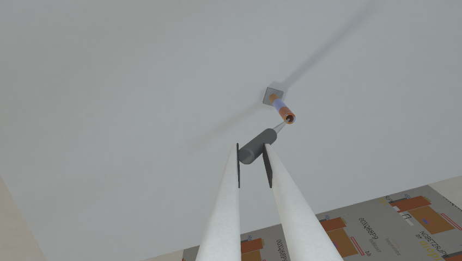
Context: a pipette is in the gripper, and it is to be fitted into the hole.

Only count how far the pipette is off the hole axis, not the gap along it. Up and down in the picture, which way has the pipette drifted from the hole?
Up
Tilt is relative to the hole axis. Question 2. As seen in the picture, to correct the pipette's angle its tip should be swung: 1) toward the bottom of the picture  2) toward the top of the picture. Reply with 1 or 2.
2
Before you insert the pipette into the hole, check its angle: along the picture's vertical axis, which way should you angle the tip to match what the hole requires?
Up
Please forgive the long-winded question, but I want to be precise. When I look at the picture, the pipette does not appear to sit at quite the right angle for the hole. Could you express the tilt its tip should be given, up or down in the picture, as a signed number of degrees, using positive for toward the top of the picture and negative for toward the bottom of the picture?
+2°
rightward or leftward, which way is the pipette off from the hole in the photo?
leftward
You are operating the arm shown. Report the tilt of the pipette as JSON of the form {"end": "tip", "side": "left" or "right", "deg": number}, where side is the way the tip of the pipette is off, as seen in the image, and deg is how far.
{"end": "tip", "side": "right", "deg": 26}
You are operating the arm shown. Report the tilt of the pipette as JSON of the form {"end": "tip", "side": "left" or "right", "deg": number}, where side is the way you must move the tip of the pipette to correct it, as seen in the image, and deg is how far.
{"end": "tip", "side": "left", "deg": 26}
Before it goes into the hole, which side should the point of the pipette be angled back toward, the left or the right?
It should be angled back toward the left.
